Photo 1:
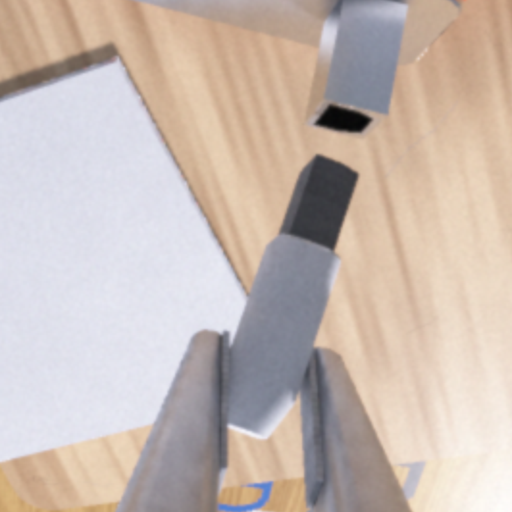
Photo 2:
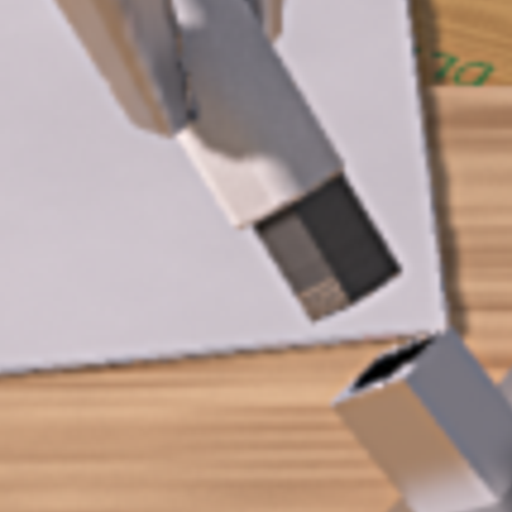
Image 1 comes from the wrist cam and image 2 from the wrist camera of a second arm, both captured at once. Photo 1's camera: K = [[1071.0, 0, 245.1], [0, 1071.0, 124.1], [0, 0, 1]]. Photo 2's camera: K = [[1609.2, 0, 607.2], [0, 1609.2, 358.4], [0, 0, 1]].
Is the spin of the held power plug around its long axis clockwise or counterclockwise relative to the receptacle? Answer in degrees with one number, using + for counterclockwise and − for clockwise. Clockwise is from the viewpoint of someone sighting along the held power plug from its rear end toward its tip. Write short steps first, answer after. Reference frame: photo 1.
Across its tip, its midline runs from (308, 161) to (352, 179)
Matched to the receptacle, that would run from (308, 161) to (352, 179)
So it's rolled about 0°
Final answer: 0

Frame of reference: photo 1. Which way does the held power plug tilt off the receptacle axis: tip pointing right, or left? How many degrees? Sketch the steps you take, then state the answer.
Tip at (330, 170)
30 mm back along its center line: (269, 351)
If it were straight, that would be at (294, 358)
The difference has a component of 25.4 px left
At about 6.67 px/mm, that's 25.4 / 6.67 = 3.8 mm
Its rear end leans asin(3.8 / 30) = 7° that way, so its tip points right
Final answer: Right, 7°

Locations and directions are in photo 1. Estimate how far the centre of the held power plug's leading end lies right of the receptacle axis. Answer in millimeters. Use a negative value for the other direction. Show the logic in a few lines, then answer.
Tip at (330, 170), receptacle at (344, 120)
Gap along the axis ≈ 9.1 mm
Pushed straight in, it lands at (341, 117)
Its miss has a component of 3.7 px left
Scale that way ≈ 6.2 px/mm
Offset = 3.7 / 6.2 = 0.6 mm
Final answer: -0.6
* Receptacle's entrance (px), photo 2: (389, 365)
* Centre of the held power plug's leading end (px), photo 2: (353, 300)
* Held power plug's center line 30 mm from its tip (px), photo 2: (216, 77)
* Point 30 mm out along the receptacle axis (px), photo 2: (233, 163)
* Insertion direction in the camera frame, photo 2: [0.56, 0.77, 0.30]
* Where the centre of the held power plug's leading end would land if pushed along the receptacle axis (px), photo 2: (399, 359)
